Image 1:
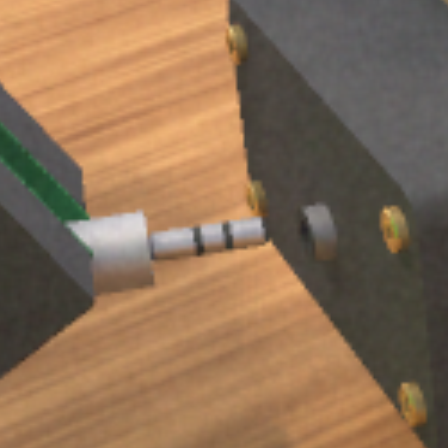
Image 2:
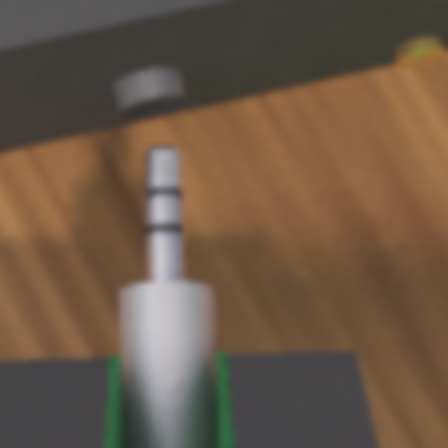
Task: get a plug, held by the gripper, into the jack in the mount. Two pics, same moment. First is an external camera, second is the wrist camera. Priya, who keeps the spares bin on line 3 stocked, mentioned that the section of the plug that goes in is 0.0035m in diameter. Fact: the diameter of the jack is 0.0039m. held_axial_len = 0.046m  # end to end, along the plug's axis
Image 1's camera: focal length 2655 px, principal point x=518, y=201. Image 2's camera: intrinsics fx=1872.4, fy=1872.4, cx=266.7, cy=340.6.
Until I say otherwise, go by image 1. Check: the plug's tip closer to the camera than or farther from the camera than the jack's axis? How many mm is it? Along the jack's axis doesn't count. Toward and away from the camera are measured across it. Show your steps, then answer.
Image 1: tip at x=266, y=230, jack at x=306, y=235
Image 2: tip at x=162, y=148, jack at x=153, y=107
Let g be the gap along the axis, d the offset away from image 1's camera, and s the offset downward in image 1
s ≈ -1.8 mm
In image 1 it looks 4.4 mm out along the axis: 0.97 g + 0.24 d = 4.4
In image 2 it looks -0.1 mm across the axis (right is positive): -0.91 d + 0.42 s = -0.1
Solving: g = 4.7 mm, d = -0.7 mm
Answer: 0.7 mm closer
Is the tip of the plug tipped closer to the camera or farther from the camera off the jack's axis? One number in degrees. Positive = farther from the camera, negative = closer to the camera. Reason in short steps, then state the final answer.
If it were straight, the plug would be seen about 77° from end-on
It's seen about 88° from end-on
Its tail end leans 88 - 77 = 11° farther from the camera, so its tip points closer to the camera
Answer: -11
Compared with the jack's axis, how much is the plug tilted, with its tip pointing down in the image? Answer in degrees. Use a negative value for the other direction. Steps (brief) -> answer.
Tip at x=266, y=230
10 mm back along its center line: x=183, y=243
If it were straight, that would be at x=186, y=250
The difference has a component of 7.5 px up in the image
At about 8.53 px/mm, that's 7.5 / 8.53 = 0.9 mm
Its tail end leans asin(0.9 / 10) = 5° that way, so its tip points down in the image
Answer: 5
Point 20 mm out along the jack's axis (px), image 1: x=145, y=276
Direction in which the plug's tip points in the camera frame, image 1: [0.98, -0.15, 0.13]
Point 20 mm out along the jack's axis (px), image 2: x=201, y=303
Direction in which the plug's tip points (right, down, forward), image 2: [-0.04, -0.99, 0.15]
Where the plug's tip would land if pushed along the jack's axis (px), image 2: x=151, y=102
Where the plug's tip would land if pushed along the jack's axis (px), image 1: x=304, y=220
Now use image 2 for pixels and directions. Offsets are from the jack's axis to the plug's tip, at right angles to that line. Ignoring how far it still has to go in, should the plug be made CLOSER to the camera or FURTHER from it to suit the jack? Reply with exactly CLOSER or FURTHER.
FURTHER
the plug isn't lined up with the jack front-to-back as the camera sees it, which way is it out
forward, toward the camera
